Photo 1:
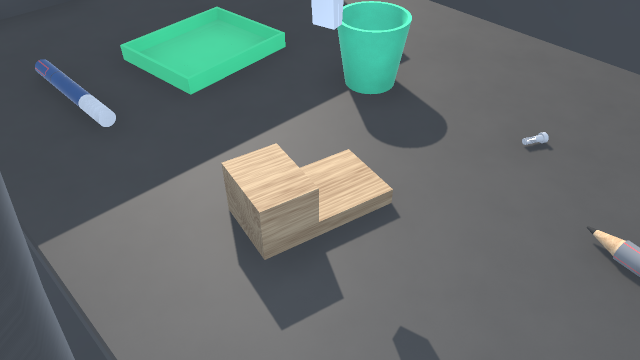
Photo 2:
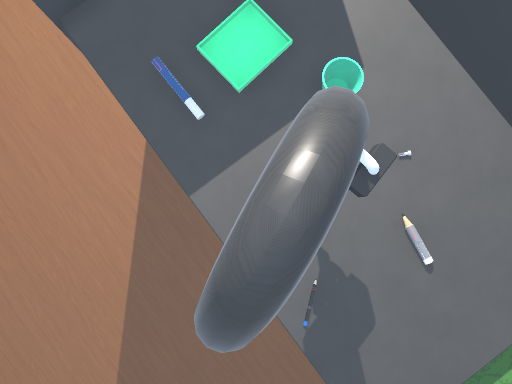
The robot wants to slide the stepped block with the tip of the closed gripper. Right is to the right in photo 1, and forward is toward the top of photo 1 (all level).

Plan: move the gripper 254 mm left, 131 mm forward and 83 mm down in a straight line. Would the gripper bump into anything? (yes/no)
no
